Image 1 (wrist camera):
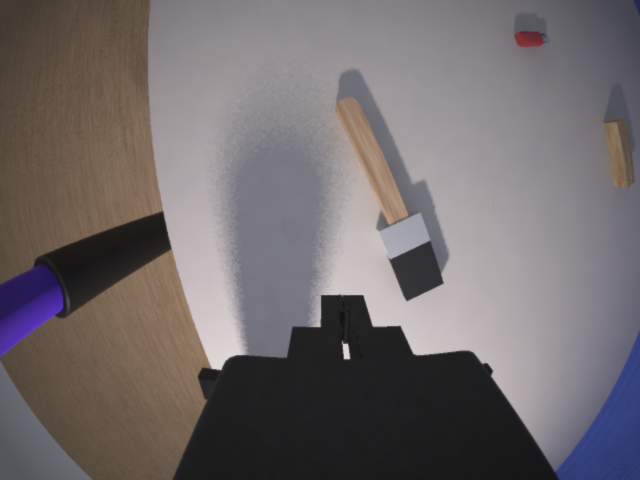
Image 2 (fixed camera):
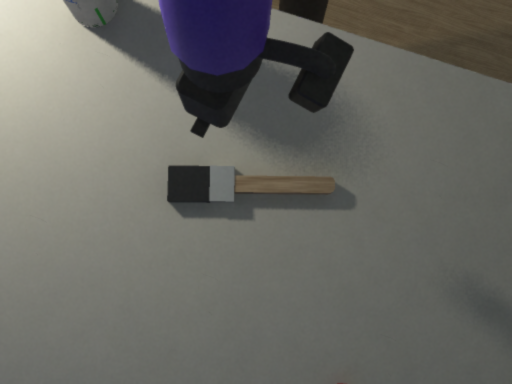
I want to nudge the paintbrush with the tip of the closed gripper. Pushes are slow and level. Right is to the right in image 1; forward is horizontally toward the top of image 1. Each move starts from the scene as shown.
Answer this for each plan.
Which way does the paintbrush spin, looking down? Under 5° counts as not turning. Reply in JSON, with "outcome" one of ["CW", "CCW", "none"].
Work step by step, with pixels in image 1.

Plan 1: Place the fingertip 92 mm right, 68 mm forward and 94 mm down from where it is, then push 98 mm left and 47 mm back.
Center of mass: (396, 216)
Path: (444, 176) to (327, 229)
Looking along the push, its line passes 15 mm right of the center of mass.
Pushing on the right turns it counterclockwise.
Answer: {"outcome": "CCW"}

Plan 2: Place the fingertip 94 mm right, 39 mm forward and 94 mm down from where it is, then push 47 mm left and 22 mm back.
Center of mass: (396, 216)
Path: (444, 209) to (390, 234)
Looking along the push, its line passes 12 mm left of the center of mass.
Pushing on the left turns it clockwise.
Answer: {"outcome": "CW"}

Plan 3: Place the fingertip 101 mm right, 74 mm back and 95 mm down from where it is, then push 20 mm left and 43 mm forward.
Center of mass: (396, 216)
Path: (435, 324) to (422, 286)
The line of the push goes through the center of mass.
That leaves almost no lever to turn it.
Answer: {"outcome": "none"}

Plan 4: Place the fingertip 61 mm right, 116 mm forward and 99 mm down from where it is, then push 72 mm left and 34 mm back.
Center of mass: (396, 216)
Path: (409, 116) to (321, 153)
Looking along the push, its line passes 72 mm right of the center of mass.
Pushing on the right turns it counterclockwise.
Answer: {"outcome": "CCW"}

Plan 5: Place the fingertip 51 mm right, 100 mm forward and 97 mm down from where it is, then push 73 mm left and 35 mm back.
Center of mass: (396, 216)
Path: (398, 134) to (306, 175)
Looking along the push, its line passes 61 mm right of the center of mass.
Pushing on the right turns it counterclockwise.
Answer: {"outcome": "CCW"}

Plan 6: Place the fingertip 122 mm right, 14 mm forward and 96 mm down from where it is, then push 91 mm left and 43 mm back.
Center of mass: (396, 216)
Path: (468, 237) to (368, 285)
Looking along the push, its line passes 46 mm left of the center of mass.
Pushing on the left turns it clockwise.
Answer: {"outcome": "CW"}
